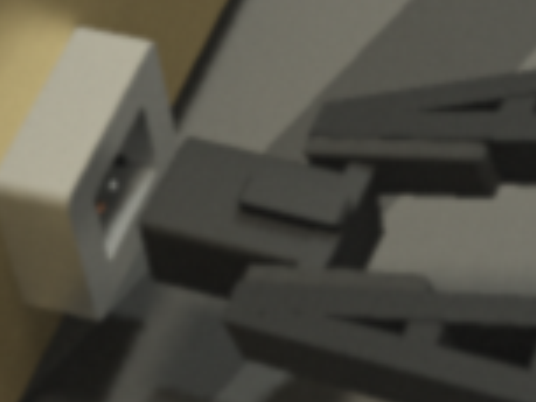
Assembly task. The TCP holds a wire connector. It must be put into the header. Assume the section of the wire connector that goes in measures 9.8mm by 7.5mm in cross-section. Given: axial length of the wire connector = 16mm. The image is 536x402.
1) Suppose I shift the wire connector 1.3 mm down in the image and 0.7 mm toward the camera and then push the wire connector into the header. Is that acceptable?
Not yet. That move goes the wrong way. Shift the wire connector 1.3 mm up in the image and 0.7 mm toward the camera. Then guide it straight in.
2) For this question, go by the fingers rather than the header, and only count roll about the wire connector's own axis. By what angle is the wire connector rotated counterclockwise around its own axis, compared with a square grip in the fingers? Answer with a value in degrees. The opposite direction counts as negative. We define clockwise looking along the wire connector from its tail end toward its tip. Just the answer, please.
0
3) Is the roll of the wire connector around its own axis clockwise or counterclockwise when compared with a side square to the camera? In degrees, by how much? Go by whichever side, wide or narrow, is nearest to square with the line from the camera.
35 degrees clockwise
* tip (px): (168, 208)
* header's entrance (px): (126, 181)
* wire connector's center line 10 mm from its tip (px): (286, 237)
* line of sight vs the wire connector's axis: 69 degrees
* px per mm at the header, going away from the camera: 4.7
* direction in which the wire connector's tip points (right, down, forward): [-0.94, -0.23, 0.23]
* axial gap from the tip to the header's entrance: 3.6 mm
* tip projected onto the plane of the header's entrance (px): (126, 198)
